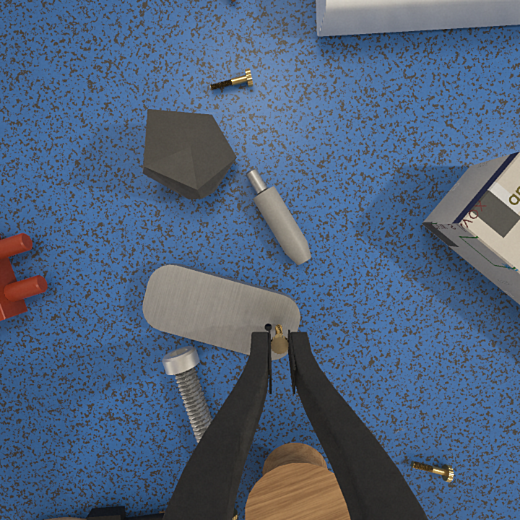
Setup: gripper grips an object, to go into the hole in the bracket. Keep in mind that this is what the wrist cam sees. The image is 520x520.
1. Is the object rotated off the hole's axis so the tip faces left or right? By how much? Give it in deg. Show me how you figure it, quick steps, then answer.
Tip at (278,327)
10 mm back along its center line: (279,337)
If it were straight, that would be at (279,334)
The difference has a component of 0.5 px left
At about 2.49 px/mm, that's 0.5 / 2.49 = 0.2 mm
Its tail end leans asin(0.2 / 10) = 1° that way, so its tip points right
So: 1° right

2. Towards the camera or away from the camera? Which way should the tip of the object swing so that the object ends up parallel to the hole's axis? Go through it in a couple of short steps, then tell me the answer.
If it were straight, the object would be seen about 15° from end-on
It's seen about 23° from end-on
Its tail end leans 23 - 15 = 8° away from the camera, so its tip points towards the camera
So: Away

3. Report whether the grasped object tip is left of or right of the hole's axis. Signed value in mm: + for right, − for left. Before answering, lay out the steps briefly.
Tip at (278,327), hole at (268,327)
Gap along the axis ≈ 1.7 mm
Pushed straight in, it lands at (278,326)
Its miss has a component of 10.4 px right
Scale that way ≈ 2.32 px/mm
Offset = 10.4 / 2.32 = 4.5 mm
So: 4.5
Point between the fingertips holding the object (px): (279,340)
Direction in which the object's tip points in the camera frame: [0.03, -0.22, 0.98]
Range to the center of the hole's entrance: 16.8 cm
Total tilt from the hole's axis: 7°
